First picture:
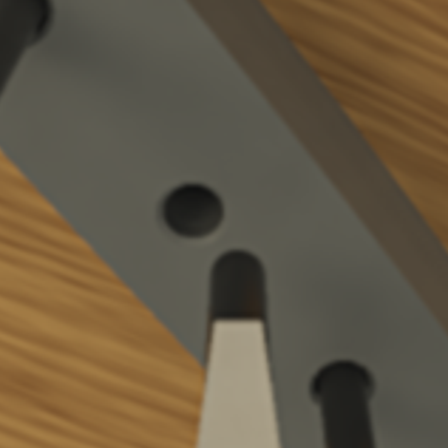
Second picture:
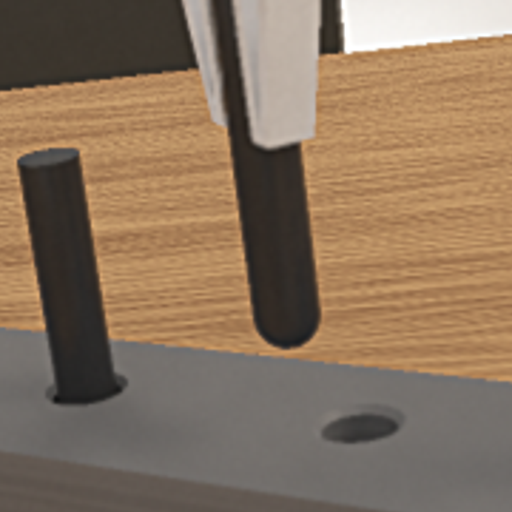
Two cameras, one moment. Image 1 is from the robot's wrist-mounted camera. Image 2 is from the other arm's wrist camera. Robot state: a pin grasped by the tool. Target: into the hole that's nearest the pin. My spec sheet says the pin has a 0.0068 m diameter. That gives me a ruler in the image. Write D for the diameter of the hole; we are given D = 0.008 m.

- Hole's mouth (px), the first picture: (192, 214)
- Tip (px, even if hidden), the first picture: (237, 262)
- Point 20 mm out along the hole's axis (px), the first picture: (186, 297)
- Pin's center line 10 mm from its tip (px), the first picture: (237, 309)
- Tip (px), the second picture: (291, 346)
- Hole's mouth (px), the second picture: (358, 423)
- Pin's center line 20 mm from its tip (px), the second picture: (266, 152)
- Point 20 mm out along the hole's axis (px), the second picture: (339, 237)
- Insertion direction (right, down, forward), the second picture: [0.13, 0.92, 0.37]
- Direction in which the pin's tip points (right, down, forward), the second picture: [0.14, 0.93, 0.35]
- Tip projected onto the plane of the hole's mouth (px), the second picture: (301, 432)
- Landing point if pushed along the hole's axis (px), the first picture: (237, 225)

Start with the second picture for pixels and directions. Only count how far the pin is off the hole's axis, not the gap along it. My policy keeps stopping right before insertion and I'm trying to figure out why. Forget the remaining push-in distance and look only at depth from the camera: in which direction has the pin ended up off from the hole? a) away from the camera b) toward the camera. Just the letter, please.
b

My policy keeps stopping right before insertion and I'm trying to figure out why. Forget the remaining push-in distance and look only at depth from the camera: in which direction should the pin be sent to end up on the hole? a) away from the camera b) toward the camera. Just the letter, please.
a

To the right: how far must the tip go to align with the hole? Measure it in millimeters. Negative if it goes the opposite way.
5.9

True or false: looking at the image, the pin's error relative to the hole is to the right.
False
